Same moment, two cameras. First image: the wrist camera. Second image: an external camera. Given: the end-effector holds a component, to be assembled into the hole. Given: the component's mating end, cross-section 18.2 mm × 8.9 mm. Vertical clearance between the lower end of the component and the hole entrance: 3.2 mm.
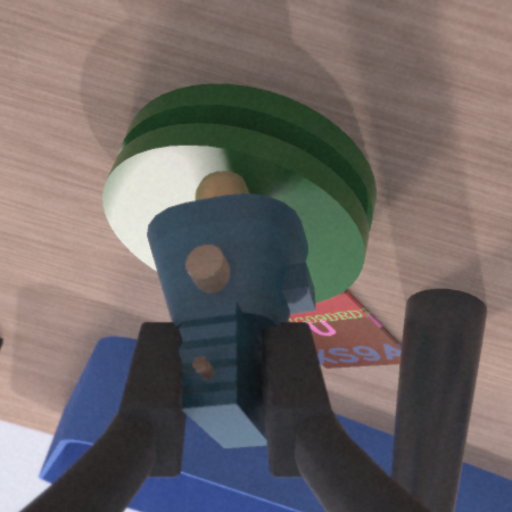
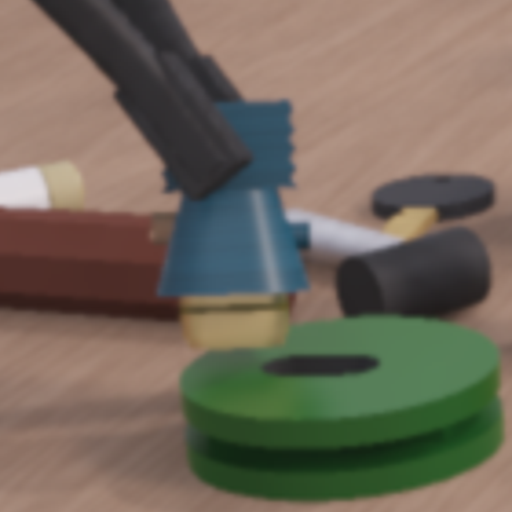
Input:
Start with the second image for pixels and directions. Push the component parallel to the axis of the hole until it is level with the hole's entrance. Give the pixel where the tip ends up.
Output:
(238, 364)

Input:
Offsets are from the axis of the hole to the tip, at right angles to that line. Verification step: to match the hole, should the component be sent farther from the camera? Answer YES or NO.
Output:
NO

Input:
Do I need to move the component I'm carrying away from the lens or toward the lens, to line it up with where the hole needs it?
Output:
I need to move it toward the lens.

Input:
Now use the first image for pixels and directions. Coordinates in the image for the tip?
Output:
(229, 200)

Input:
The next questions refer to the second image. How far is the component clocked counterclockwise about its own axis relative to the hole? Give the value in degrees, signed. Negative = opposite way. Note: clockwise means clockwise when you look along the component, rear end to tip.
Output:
15.0

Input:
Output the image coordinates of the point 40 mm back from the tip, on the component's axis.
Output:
(226, 110)

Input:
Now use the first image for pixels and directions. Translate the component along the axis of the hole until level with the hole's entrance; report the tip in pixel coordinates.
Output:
(233, 185)

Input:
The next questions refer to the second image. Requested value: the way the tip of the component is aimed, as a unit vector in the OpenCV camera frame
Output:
[0.04, 0.99, 0.12]

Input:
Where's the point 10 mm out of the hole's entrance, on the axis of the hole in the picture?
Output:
(315, 308)

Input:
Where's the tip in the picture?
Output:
(236, 346)

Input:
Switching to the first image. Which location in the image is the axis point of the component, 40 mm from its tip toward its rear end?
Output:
(229, 419)

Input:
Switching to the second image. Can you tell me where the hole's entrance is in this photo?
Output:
(320, 365)

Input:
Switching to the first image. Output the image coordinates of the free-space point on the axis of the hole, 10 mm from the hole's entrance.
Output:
(219, 274)

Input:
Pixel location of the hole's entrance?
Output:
(232, 232)

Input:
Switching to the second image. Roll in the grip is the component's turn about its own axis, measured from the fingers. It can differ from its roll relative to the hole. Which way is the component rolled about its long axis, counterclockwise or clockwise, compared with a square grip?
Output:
counterclockwise

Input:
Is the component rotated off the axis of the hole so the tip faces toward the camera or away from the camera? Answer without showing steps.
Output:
toward

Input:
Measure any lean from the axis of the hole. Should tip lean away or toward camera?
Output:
away

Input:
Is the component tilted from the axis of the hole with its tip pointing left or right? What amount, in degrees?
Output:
left, 3.3°

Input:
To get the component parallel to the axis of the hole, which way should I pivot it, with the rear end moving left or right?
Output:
left
